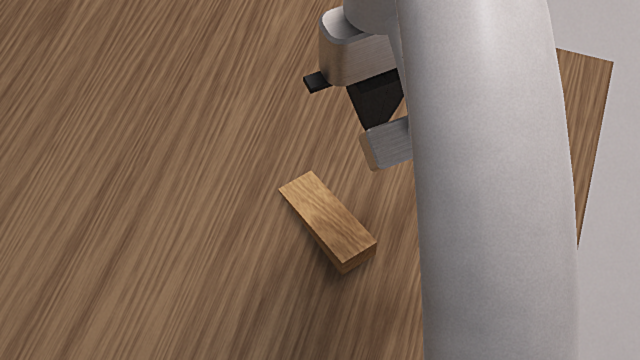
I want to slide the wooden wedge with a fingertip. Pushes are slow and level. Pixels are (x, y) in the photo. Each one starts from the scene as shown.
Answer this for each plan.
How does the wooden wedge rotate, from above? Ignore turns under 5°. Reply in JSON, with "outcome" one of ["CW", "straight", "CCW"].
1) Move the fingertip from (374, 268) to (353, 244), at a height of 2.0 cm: {"outcome": "straight"}
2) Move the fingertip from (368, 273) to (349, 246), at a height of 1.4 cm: {"outcome": "straight"}
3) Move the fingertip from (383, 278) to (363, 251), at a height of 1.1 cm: {"outcome": "straight"}
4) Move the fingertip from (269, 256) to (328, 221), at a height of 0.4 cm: {"outcome": "CW"}
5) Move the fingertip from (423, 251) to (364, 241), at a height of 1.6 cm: {"outcome": "CW"}
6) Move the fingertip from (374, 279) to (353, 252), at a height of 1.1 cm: {"outcome": "straight"}
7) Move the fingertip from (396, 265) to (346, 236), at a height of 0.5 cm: {"outcome": "straight"}
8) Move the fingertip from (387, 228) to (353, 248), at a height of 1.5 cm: {"outcome": "CW"}
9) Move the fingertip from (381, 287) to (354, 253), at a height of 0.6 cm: {"outcome": "straight"}
